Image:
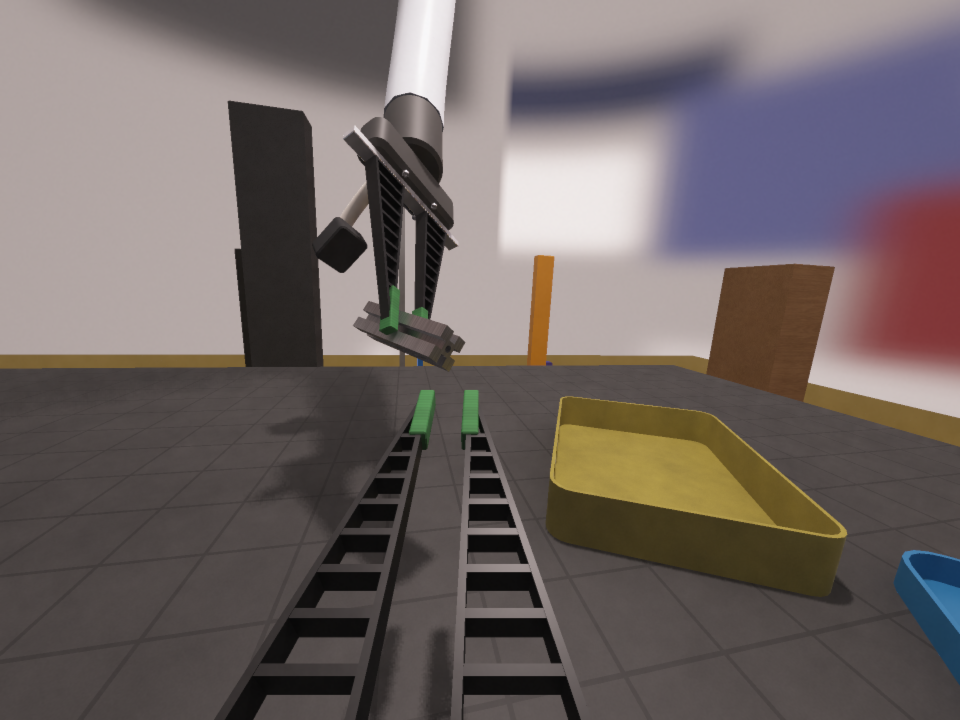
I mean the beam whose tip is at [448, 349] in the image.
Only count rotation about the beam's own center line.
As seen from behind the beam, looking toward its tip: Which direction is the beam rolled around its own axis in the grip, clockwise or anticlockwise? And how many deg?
anticlockwise, 5°

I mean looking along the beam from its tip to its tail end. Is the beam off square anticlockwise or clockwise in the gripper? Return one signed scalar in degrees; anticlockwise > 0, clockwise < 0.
-5

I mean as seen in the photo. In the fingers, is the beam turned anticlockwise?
no
